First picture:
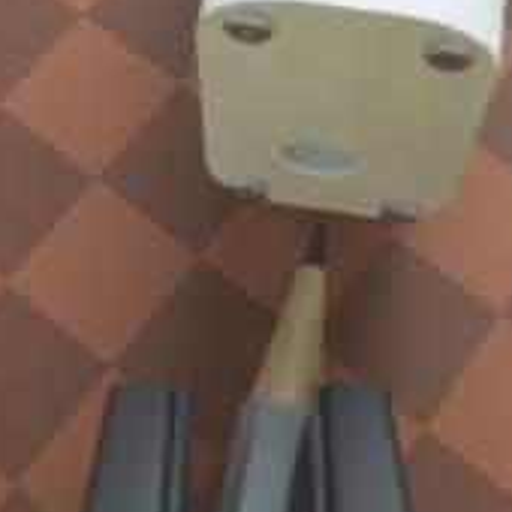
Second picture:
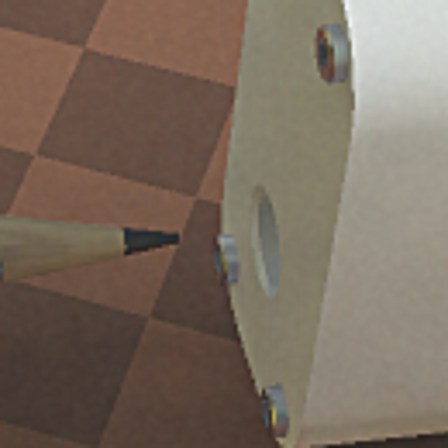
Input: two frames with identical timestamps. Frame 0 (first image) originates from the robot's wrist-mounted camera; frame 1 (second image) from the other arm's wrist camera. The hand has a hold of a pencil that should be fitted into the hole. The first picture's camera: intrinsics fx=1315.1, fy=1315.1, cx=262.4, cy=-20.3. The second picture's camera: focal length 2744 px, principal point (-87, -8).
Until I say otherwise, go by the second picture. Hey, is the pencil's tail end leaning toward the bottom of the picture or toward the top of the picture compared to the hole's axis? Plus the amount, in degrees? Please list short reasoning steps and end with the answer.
Leading end at (179, 238)
10 mm back along its center line: (71, 244)
If it were straight, that would be at (72, 249)
The difference has a component of 4.5 px toward the top of the picture
At about 10.92 px/mm, that's 4.5 / 10.92 = 0.4 mm
Its tail end leans asin(0.4 / 10) = 2° that way, so its leading end points toward the bottom of the picture
Final answer: up, 2°
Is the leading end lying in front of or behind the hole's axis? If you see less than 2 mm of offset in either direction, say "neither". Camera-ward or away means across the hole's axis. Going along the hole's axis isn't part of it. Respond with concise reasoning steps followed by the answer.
The second picture: leading end at (179, 238), hole at (264, 240)
The first picture: leading end at (321, 224), hole at (318, 161)
Let g be the gap along the axis, d the offset away from the second picture's camera, and s the offset downward in the second picture
s ≈ -1.0 mm
In the second picture it looks 7.8 mm out along the axis: 0.97 g + 0.24 d = 7.8
In the first picture it looks 1.4 mm across the axis (right is positive): -0.66 d + 0.75 s = 1.4
Solving: g = 8.8 mm, d = -3.3 mm
Final answer: in front
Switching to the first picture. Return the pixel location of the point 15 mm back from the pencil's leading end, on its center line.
(294, 355)
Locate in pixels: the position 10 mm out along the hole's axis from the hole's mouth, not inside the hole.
(307, 241)
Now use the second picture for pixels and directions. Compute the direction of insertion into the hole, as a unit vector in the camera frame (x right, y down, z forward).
[0.99, -0.09, 0.12]
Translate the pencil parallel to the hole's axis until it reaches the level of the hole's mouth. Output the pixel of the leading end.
(272, 228)
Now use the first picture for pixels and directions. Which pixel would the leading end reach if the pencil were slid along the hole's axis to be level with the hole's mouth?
(331, 153)
